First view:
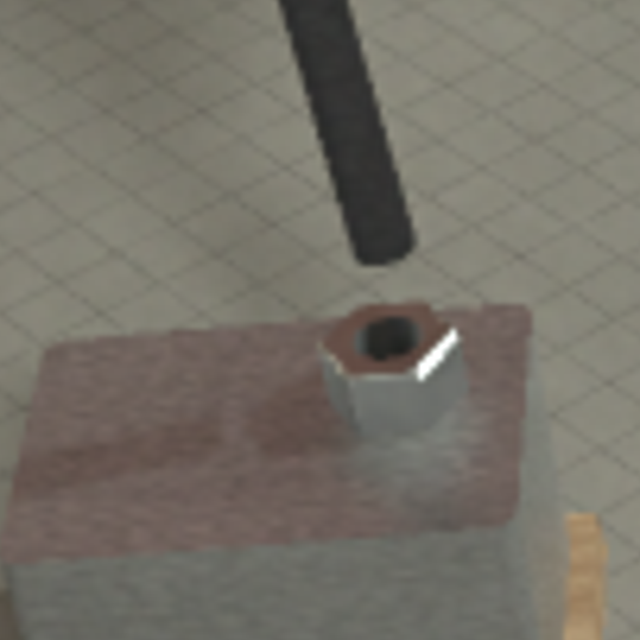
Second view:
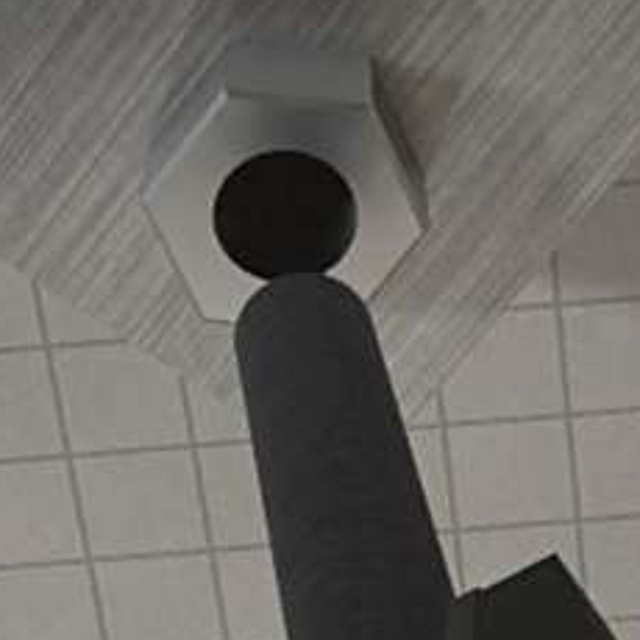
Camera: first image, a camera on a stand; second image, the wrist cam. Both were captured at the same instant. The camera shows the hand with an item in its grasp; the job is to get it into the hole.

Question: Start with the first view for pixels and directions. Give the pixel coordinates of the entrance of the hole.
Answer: (387,338)
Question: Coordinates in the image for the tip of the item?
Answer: (385,248)
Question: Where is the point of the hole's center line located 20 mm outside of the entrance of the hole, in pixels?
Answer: (358,187)
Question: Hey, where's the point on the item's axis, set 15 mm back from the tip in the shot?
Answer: (350,130)
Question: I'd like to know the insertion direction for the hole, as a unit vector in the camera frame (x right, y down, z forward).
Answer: [0.14, 0.77, 0.62]
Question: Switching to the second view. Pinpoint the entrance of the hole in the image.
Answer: (285,217)
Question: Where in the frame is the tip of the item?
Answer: (304,337)
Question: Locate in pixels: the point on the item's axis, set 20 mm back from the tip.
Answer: (345,510)
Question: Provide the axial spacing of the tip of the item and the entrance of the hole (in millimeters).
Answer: 10.4
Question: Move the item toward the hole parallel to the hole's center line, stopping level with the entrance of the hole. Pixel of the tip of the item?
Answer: (305,256)
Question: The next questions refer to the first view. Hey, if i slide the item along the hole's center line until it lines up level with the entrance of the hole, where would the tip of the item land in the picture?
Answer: (400,325)
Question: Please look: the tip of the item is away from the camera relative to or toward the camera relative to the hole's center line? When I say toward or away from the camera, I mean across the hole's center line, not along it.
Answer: Away
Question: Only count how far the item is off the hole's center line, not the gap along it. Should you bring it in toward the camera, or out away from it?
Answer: In toward the camera
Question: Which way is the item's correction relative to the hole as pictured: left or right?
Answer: Left
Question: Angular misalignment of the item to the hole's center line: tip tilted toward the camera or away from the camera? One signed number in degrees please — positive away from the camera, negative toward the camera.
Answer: -4
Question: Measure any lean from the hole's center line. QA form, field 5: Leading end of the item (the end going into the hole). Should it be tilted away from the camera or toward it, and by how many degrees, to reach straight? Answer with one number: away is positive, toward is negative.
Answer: 4°
